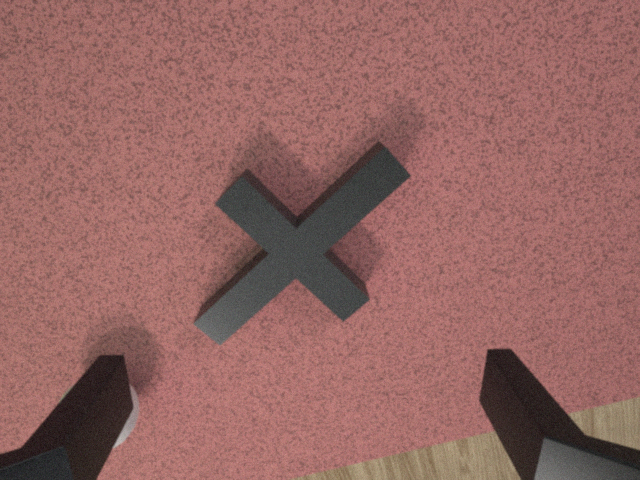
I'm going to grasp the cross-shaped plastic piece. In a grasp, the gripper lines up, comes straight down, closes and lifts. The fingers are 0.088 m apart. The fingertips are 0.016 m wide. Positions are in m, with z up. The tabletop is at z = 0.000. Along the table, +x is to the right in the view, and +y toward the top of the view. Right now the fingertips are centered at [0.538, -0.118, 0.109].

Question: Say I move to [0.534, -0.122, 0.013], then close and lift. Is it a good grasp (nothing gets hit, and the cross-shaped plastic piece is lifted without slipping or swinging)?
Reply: Yes

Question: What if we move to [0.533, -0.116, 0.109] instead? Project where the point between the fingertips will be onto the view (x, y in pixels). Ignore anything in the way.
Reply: [285, 371]

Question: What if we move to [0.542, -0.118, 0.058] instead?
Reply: [318, 286]

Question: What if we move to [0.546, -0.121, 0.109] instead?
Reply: [339, 388]
